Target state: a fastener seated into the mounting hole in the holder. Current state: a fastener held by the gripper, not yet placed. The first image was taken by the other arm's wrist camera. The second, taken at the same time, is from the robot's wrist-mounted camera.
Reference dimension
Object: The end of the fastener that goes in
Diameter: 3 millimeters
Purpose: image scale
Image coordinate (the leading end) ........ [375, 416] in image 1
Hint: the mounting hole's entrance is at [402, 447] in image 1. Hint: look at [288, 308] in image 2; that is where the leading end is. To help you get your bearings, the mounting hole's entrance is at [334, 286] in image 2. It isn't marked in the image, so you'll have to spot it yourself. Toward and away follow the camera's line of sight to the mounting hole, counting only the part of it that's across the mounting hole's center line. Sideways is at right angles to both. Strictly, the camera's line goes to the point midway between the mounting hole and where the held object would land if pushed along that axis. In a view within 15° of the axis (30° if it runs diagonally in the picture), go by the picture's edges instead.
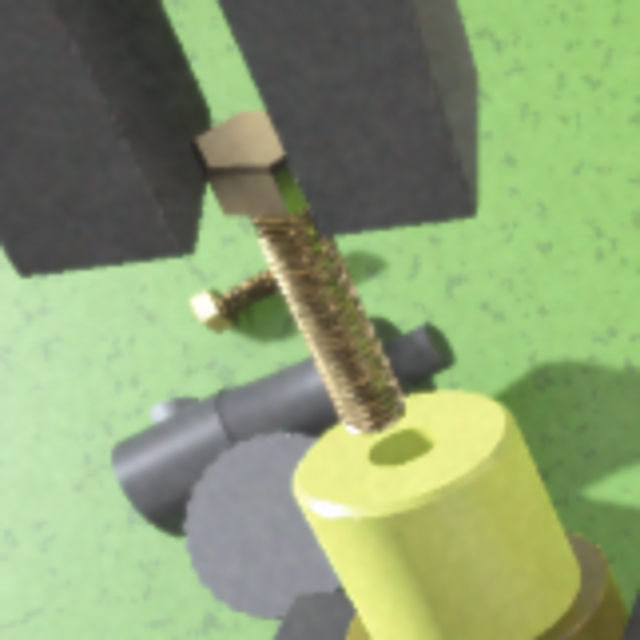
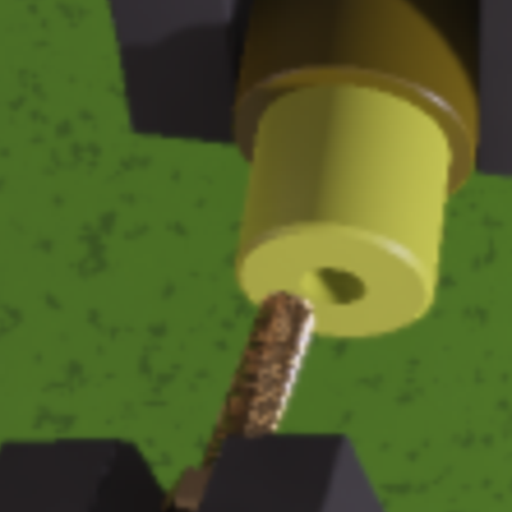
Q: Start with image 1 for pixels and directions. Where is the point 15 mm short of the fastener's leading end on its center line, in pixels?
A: [262, 160]
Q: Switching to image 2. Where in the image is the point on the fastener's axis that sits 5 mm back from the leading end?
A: [264, 374]
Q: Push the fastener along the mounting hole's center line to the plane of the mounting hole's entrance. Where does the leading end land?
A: [298, 246]
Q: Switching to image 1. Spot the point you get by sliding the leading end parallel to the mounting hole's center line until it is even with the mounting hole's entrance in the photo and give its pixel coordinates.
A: [410, 485]
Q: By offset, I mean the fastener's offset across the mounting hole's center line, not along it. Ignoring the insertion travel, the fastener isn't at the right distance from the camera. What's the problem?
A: It's too close to the camera.
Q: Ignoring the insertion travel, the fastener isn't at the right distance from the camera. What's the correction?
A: Move it farther from the camera.
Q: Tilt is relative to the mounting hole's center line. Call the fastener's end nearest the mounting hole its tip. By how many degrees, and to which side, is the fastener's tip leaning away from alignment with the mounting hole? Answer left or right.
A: 2 degrees, left
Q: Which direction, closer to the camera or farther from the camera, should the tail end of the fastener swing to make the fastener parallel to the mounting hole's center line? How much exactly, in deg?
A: farther, 10 deg
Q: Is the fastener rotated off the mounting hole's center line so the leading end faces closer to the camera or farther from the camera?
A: farther
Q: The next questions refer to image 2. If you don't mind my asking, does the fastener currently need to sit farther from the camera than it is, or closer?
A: farther
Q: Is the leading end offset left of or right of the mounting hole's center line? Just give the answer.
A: left
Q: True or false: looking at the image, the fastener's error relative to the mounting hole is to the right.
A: False
